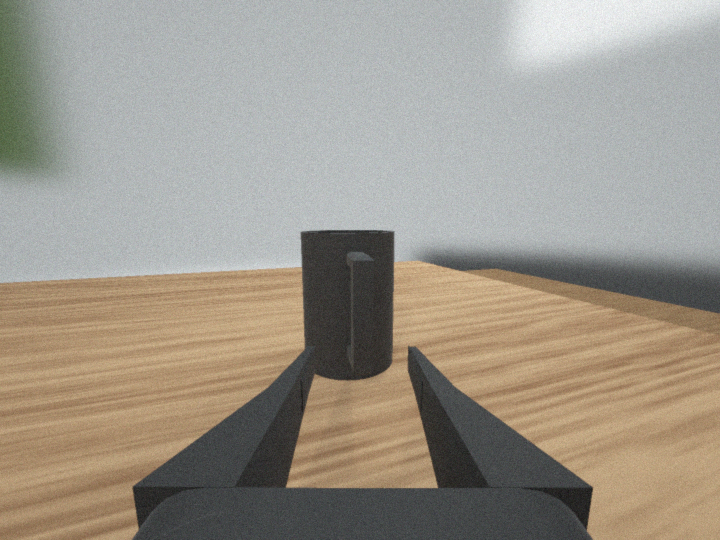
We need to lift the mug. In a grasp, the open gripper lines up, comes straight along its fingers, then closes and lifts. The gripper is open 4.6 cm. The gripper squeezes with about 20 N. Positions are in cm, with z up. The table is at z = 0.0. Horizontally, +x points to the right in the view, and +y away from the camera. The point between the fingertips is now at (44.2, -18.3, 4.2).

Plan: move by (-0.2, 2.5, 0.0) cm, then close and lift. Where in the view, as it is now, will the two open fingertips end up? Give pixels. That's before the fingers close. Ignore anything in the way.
(318, 338) and (397, 338)

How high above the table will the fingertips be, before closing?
4.2 cm

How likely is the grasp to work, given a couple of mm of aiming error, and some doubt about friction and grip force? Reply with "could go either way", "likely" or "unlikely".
could go either way

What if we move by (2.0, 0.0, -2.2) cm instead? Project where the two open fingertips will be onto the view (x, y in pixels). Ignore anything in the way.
(356, 397) and (445, 397)

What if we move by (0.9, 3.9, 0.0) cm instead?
(339, 329) and (412, 329)
